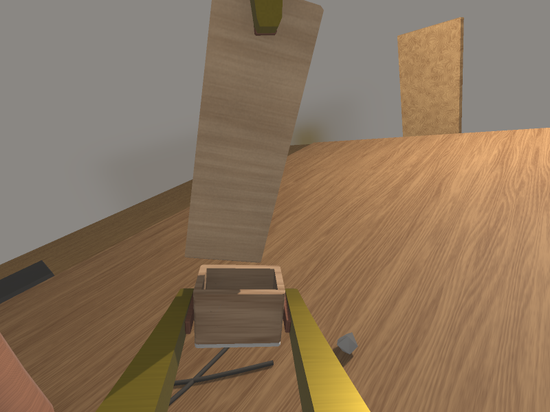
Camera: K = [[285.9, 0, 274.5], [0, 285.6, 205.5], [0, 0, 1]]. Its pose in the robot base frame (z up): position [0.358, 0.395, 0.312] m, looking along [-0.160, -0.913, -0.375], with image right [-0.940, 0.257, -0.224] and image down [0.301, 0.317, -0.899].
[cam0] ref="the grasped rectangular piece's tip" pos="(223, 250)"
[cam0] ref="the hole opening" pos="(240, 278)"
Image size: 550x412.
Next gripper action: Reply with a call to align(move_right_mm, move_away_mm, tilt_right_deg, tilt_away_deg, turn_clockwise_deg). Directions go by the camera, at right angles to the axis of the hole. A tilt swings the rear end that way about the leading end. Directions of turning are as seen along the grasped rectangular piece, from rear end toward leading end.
align(9.1, -4.7, -8, 8, 5)
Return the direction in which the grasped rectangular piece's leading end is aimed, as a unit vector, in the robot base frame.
[0.40, -0.17, -0.90]
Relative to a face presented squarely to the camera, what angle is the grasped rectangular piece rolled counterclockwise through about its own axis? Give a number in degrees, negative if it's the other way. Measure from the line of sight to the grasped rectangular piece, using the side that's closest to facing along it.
+6
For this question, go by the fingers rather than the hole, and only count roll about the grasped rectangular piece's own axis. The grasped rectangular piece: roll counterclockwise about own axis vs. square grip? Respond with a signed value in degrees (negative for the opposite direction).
+2
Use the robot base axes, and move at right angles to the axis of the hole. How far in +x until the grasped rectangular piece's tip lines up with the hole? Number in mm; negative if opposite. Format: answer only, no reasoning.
-8
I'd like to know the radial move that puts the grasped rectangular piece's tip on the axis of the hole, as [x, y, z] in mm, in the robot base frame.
[-8.0, 5.8, -2.6]
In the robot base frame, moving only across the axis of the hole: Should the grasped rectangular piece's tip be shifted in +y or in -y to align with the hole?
+y
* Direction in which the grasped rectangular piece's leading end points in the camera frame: [-0.22, 0.88, 0.42]
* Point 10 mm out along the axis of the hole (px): (241, 261)
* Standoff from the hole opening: 14 mm
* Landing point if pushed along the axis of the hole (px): (223, 273)
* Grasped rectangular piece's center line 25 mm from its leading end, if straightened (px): (223, 203)
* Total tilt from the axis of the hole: 11 deg
